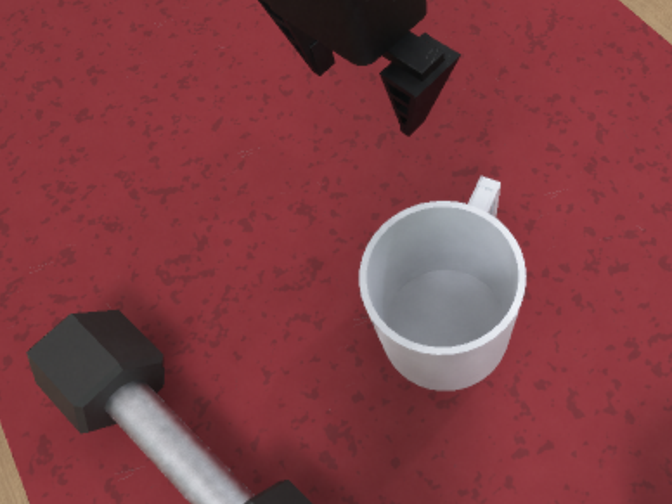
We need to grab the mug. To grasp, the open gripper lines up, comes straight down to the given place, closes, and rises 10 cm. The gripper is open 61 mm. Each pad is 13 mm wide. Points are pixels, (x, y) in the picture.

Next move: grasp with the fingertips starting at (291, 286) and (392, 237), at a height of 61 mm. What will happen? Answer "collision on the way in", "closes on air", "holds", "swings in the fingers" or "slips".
collision on the way in
